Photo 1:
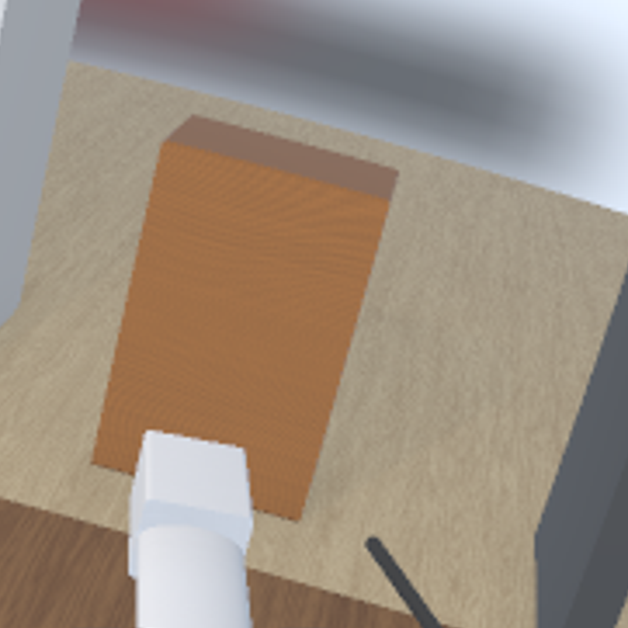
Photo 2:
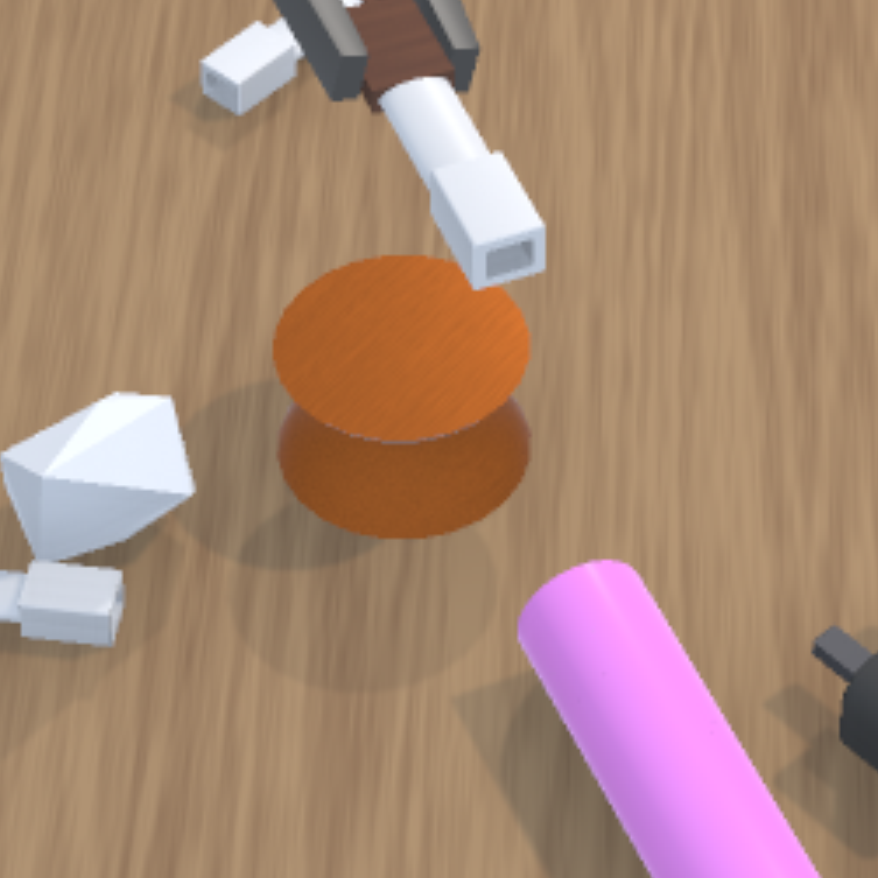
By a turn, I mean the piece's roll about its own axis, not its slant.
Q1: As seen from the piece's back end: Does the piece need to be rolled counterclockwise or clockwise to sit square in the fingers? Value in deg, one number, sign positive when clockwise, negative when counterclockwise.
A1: -13
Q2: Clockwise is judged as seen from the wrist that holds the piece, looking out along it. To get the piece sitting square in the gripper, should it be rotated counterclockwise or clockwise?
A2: counterclockwise
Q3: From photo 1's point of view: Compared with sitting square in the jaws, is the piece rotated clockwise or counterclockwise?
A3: clockwise
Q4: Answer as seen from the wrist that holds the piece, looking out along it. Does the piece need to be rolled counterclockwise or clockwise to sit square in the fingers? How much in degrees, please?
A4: 13 degrees counterclockwise
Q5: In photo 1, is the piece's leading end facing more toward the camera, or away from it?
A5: away
